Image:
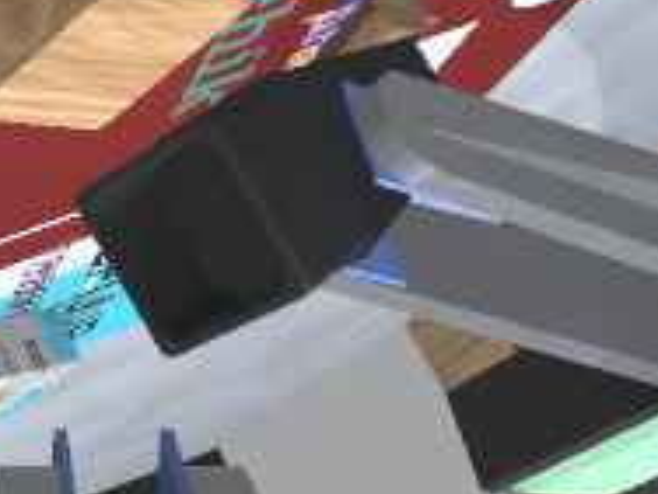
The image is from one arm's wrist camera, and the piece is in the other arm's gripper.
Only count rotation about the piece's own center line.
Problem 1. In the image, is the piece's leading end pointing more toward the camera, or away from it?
Toward
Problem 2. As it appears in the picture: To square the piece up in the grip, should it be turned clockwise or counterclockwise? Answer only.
Counterclockwise
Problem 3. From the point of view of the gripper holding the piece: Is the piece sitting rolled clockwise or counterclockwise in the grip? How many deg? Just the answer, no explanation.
Counterclockwise, 9°
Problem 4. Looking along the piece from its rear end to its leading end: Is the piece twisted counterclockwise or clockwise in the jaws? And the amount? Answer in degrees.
Counterclockwise, 9°
